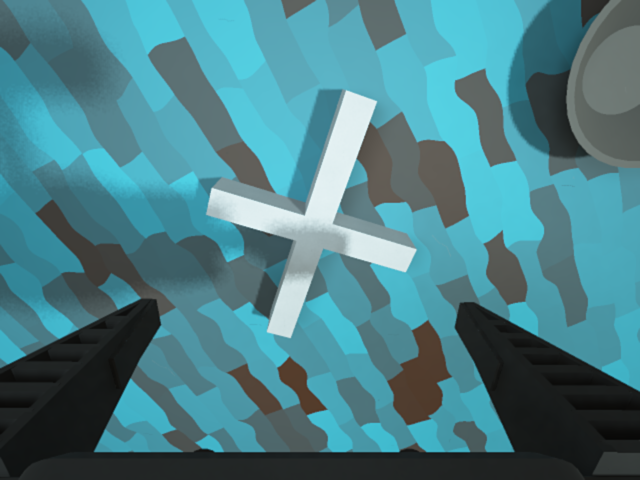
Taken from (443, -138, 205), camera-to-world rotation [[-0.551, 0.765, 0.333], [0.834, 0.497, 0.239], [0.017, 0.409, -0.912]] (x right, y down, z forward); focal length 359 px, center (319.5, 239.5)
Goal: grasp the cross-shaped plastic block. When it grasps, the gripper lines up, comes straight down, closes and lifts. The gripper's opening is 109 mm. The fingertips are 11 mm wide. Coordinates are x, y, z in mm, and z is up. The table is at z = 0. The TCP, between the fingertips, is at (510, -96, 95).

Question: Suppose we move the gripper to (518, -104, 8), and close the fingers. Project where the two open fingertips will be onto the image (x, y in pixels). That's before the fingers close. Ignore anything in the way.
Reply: (199, 226) and (384, 229)

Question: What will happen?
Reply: A finger hits the cross-shaped plastic block on the way in.
